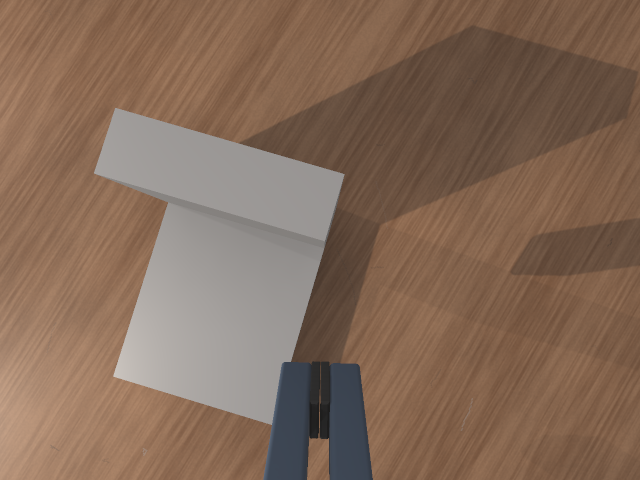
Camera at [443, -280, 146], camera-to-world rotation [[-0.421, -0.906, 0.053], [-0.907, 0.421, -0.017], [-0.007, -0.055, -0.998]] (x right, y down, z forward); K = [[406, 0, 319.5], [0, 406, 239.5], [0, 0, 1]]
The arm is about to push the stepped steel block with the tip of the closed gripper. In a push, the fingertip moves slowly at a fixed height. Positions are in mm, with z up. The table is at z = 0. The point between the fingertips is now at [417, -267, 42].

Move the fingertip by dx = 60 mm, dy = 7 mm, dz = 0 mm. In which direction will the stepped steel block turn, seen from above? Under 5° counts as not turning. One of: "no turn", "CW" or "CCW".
CCW
